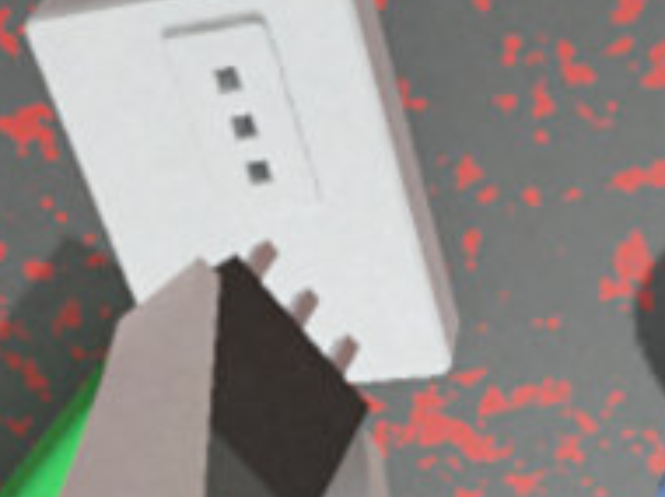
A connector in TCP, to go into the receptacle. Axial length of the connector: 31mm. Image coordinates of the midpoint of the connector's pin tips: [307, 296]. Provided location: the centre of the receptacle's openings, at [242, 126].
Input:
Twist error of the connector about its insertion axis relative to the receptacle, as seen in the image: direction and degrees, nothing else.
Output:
counterclockwise 26°

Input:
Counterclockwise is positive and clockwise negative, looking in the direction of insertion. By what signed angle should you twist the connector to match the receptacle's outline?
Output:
-26°

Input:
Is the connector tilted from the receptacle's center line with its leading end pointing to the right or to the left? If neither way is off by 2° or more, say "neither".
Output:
right

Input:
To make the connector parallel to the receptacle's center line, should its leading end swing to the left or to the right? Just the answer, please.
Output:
left

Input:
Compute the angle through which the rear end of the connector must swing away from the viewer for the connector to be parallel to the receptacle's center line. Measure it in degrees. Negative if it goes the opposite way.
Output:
-5

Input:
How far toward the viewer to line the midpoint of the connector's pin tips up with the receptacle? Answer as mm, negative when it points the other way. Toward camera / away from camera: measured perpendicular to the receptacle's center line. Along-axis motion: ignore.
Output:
-9

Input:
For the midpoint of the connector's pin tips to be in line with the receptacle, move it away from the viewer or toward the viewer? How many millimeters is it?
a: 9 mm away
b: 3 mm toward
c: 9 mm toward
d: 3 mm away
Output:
a

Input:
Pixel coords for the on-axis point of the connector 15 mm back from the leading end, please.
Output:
[261, 372]

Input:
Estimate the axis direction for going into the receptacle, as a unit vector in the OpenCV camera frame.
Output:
[0.21, -0.61, 0.77]

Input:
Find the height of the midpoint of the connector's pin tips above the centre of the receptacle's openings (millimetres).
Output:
43

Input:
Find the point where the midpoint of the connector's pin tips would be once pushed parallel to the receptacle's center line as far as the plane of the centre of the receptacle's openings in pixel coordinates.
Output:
[366, 123]

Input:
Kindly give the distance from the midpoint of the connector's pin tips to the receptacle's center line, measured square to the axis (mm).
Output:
19
